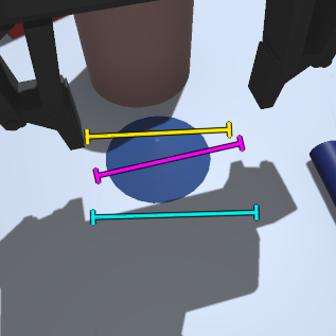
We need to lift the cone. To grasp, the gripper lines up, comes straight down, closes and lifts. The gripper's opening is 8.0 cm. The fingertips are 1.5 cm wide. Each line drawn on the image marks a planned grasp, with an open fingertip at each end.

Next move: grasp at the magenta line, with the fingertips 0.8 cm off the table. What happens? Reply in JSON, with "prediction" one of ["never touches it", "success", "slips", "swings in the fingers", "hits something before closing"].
{"prediction": "slips"}
